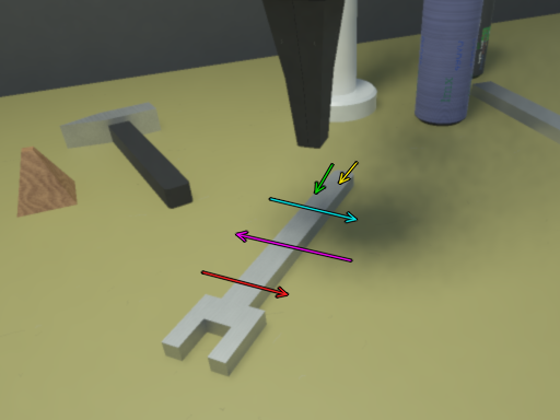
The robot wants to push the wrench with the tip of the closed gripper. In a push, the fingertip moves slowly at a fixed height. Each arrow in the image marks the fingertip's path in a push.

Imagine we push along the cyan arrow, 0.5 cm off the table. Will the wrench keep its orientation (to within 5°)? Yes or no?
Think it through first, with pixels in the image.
The push goes from (270, 198) to (355, 219).
In the image, it goes mostly right.
The center of mass is at (280, 255).
The push's line passes above the center of mass.
Pushing right, above the center of mass, turns it clockwise.
Answer: No
